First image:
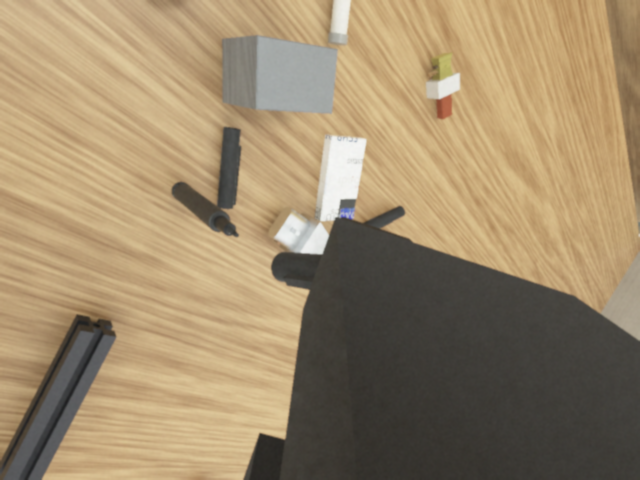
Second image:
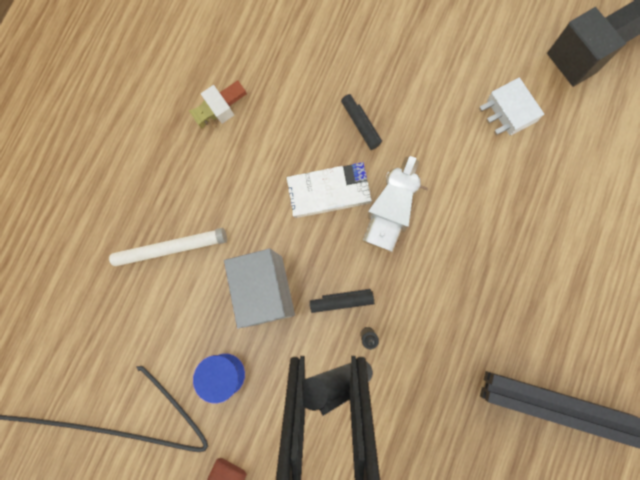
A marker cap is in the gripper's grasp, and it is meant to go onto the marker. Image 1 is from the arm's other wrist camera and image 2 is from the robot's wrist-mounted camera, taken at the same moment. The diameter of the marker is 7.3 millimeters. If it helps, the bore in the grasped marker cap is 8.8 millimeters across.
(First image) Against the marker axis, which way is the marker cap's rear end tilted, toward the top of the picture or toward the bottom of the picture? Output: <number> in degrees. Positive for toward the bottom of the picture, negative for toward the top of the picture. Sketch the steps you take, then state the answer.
Leading end at (283, 266)
10 mm back along its center line: (300, 268)
If it were straight, that would be at (298, 278)
The difference has a component of 8.0 px toward the top of the picture
At about 2.63 px/mm, that's 8.0 / 2.63 = 3.0 mm
Its rear end leans asin(3.0 / 10) = 17° that way, so its leading end points toward the bottom of the picture
=> -17
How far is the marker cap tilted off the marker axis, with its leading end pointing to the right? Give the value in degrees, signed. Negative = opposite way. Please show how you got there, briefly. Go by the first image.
Leading end at (283, 266)
10 mm back along its center line: (300, 268)
If it were straight, that would be at (298, 278)
The difference has a component of 3.0 px to the right
At about 2.7 px/mm, that's 3.0 / 2.7 = 1.1 mm
Its rear end leans asin(1.1 / 10) = 6° that way, so its leading end points to the left
=> -6
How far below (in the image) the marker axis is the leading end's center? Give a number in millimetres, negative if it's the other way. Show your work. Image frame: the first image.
Leading end at (283, 266), marker at (236, 235)
Gap along the axis ≈ 53.9 mm
Pushed straight on, it lands at (224, 220)
Its miss has a component of 17.2 px toward the top of the picture
Scale that way ≈ 2.02 px/mm
Offset = 17.2 / 2.02 = 8.5 mm
=> -8.5
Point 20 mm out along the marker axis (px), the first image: (256, 250)
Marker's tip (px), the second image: (371, 343)
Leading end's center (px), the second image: (361, 371)
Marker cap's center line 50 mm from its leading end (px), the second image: (314, 393)
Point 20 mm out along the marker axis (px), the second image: (372, 346)
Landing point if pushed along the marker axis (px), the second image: (360, 357)
